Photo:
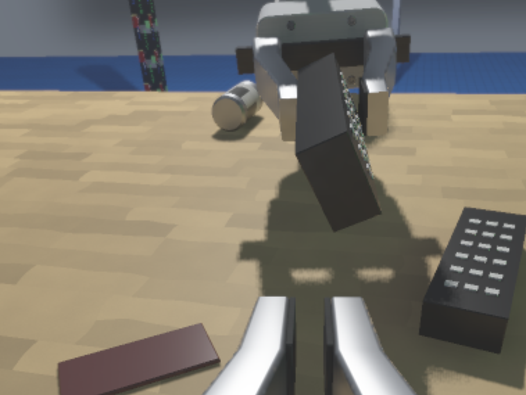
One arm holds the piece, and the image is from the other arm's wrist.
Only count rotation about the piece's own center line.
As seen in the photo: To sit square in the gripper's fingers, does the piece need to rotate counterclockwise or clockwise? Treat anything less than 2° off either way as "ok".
clockwise
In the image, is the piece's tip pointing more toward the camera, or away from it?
toward
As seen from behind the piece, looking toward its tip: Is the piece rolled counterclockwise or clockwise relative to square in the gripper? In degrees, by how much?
22° clockwise
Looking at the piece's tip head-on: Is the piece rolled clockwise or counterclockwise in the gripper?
counterclockwise
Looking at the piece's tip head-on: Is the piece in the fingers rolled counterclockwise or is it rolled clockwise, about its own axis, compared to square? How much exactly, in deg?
22° counterclockwise
